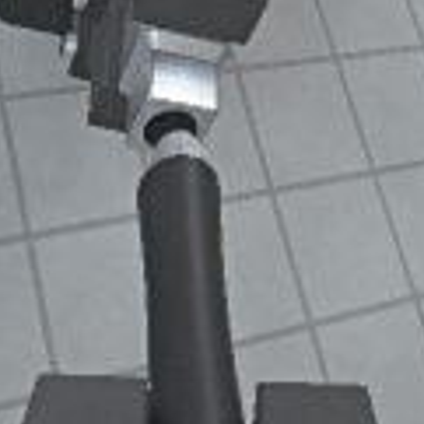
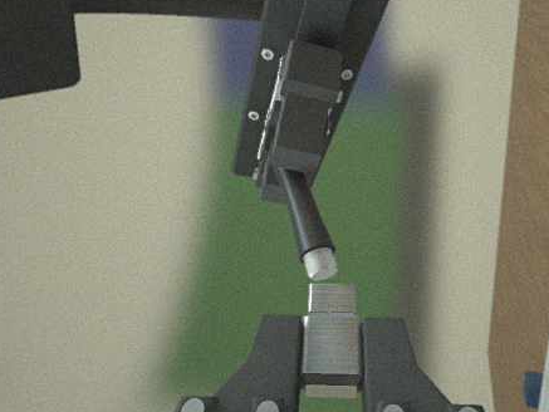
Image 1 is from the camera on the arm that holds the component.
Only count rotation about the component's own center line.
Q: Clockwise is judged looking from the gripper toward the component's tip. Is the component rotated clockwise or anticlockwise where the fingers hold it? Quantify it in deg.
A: 15° clockwise
